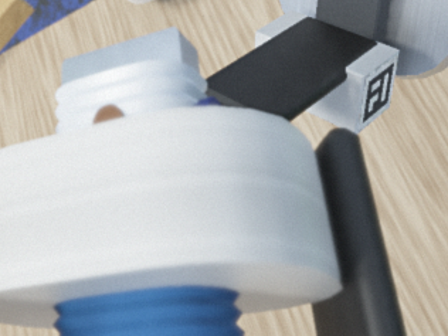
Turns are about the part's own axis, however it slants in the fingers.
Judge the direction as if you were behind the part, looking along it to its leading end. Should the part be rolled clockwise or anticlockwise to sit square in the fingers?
clockwise
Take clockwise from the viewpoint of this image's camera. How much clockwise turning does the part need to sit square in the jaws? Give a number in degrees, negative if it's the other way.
+31
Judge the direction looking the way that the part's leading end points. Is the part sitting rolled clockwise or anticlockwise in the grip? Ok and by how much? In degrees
anticlockwise, 31°
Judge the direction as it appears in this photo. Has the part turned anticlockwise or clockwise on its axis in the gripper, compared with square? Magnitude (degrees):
anticlockwise, 31°
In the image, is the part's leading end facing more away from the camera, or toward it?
away
